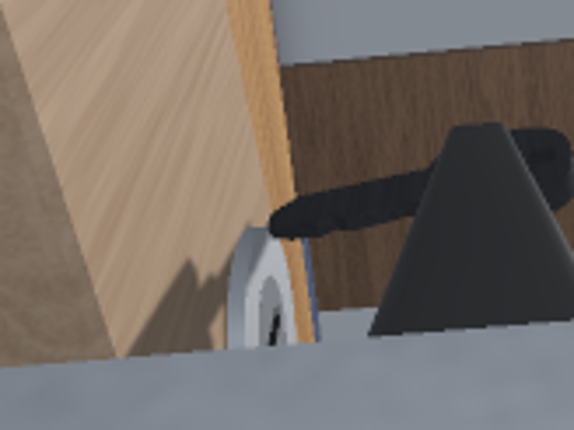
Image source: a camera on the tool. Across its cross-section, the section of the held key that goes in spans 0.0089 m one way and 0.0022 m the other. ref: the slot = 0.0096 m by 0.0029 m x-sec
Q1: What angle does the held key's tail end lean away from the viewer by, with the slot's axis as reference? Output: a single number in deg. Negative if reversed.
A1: -5.6

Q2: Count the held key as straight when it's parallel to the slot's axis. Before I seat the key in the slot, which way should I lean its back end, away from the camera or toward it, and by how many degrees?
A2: Away from the camera, by 5.6 degrees.

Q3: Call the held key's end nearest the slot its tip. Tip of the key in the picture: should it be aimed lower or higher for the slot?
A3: higher

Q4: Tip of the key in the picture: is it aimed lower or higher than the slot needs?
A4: lower

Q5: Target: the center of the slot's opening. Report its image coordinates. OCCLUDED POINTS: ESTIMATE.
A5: (273, 337)

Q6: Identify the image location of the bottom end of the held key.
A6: (271, 226)

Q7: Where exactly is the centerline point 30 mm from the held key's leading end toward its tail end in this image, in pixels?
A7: (504, 176)

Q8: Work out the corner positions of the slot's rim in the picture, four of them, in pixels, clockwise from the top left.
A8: (276, 301), (280, 319), (269, 374), (265, 355)

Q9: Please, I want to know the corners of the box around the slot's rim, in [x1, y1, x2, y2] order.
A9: [265, 301, 280, 374]

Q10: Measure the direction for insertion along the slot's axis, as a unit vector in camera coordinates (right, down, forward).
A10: [-1.00, 0.09, 0.03]

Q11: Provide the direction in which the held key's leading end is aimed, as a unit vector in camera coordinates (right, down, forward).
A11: [-0.97, 0.22, 0.11]

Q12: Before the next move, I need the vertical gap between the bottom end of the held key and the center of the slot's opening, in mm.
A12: 0 mm

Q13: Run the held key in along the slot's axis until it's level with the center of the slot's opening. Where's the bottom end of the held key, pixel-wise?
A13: (268, 226)
